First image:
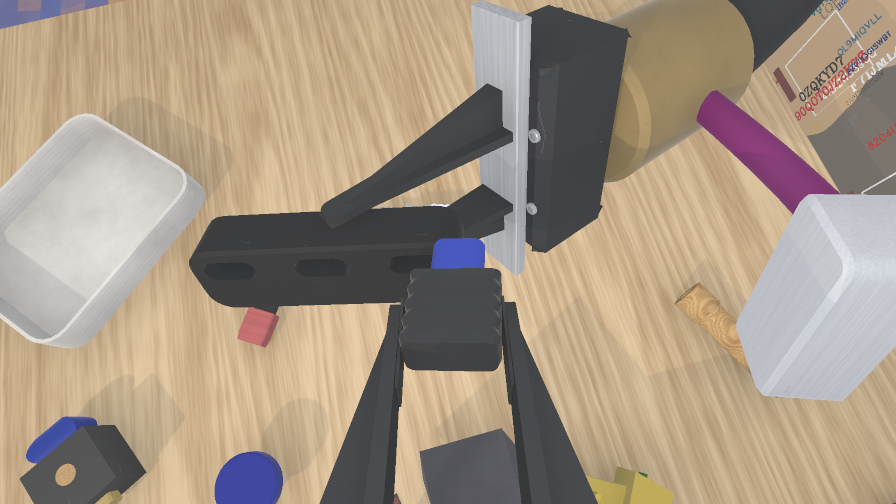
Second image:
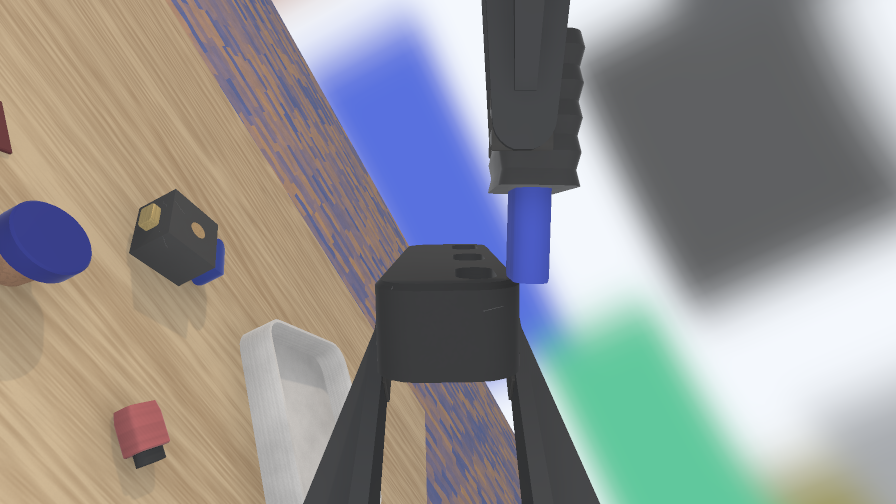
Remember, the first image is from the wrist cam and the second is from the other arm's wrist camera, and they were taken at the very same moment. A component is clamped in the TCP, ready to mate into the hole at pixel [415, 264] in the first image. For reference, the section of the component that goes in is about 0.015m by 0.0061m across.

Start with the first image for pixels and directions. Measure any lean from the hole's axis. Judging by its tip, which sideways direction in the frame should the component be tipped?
Left
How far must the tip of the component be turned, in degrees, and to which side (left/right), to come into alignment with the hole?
2 degrees, left
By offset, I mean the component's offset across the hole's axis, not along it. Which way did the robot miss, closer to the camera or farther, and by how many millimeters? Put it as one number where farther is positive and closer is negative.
-10.3 mm
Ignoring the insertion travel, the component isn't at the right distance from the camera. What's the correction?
Move it farther from the camera.
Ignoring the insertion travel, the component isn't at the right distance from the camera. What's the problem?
It's too close to the camera.
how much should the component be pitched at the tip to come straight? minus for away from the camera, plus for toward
+2°
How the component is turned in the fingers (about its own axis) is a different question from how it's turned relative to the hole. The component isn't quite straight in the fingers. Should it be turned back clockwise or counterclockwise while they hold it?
It should be turned back clockwise, 4 degrees.
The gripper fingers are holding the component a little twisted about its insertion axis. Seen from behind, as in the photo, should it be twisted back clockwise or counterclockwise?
Clockwise
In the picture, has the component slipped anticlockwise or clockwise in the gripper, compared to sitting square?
anticlockwise
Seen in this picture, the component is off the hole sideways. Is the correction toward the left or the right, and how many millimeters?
Toward the left, 12.7 mm
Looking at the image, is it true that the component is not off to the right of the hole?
No
